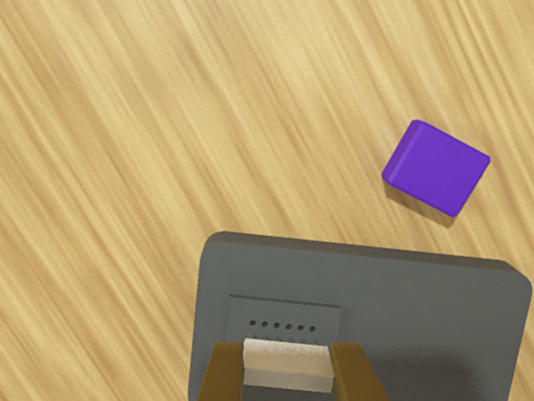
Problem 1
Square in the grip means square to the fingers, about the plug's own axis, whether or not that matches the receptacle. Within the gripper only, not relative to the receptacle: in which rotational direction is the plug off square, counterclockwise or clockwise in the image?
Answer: Clockwise

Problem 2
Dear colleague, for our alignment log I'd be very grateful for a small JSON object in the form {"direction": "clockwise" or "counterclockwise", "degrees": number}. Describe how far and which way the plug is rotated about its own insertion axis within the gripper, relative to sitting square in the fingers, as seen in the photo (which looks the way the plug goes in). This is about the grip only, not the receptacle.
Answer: {"direction": "clockwise", "degrees": 6.3}
